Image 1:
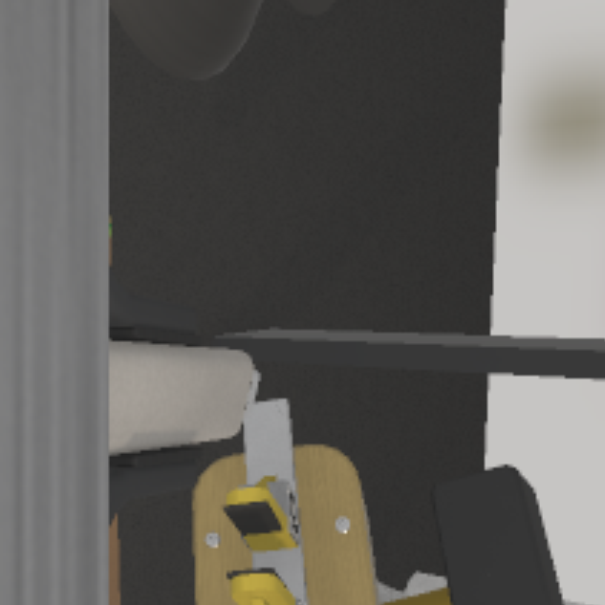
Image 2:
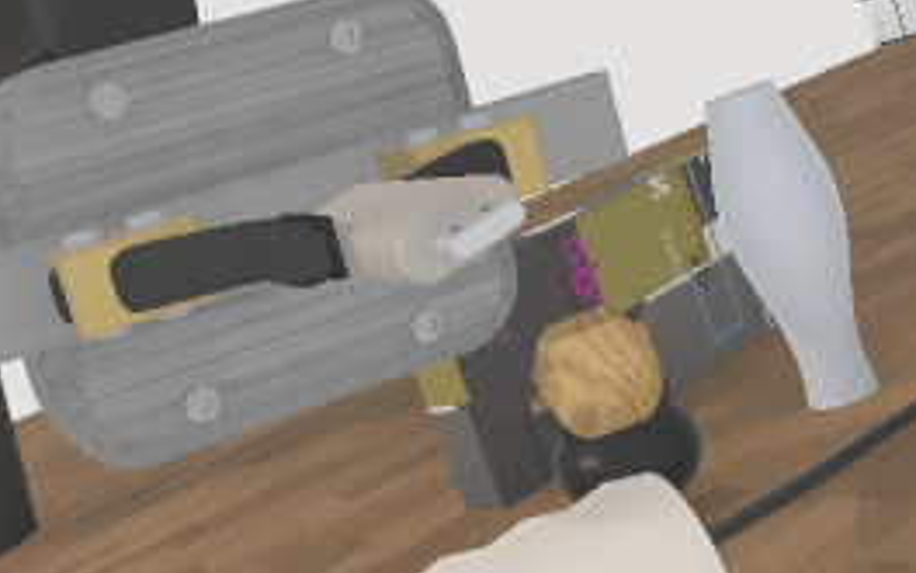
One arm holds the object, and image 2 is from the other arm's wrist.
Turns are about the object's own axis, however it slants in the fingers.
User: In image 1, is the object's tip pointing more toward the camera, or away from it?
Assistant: Away

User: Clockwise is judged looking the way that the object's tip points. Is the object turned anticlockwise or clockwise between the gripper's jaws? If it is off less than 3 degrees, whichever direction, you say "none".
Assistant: Clockwise

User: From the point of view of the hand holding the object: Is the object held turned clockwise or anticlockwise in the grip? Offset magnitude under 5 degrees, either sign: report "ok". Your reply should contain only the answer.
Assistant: Clockwise

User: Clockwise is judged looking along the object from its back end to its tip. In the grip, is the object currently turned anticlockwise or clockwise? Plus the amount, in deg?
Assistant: Clockwise, 15 degrees

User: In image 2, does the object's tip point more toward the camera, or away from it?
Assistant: Toward
